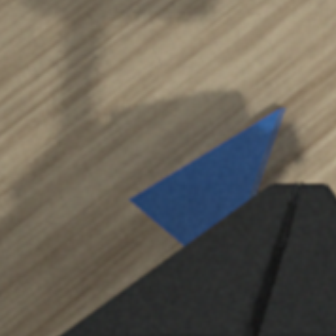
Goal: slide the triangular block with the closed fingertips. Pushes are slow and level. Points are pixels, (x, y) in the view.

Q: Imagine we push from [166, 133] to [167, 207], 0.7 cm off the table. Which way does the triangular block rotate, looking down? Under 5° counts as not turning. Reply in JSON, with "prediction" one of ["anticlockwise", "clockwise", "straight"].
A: {"prediction": "anticlockwise"}
